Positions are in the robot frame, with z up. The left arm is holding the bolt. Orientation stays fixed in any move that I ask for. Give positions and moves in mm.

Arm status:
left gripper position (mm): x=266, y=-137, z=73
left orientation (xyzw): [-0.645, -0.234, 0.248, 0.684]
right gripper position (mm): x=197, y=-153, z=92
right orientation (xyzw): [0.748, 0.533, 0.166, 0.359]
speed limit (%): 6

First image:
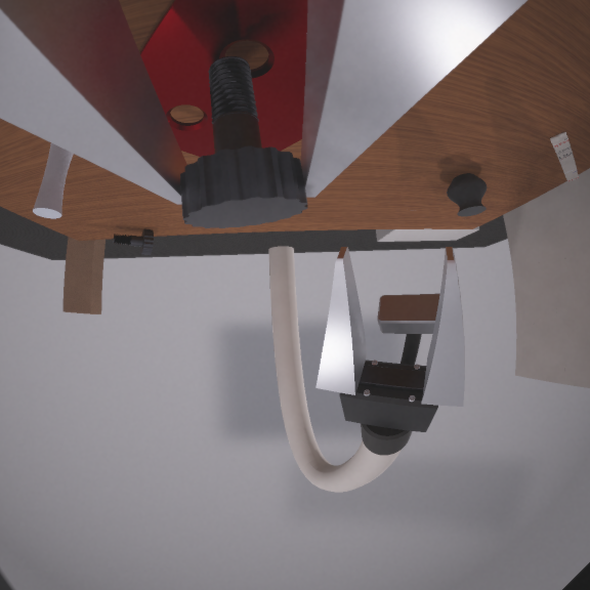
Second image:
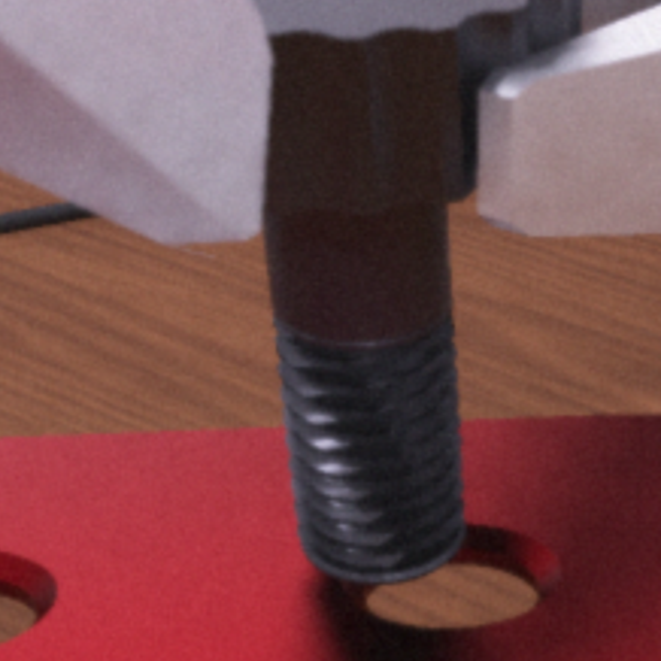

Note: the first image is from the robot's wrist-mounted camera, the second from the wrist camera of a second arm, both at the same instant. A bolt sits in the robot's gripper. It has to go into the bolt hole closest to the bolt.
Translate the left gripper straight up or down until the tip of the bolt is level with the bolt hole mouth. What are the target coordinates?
x=266, y=-137, z=71
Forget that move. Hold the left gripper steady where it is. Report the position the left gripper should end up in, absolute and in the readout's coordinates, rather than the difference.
x=266, y=-137, z=73
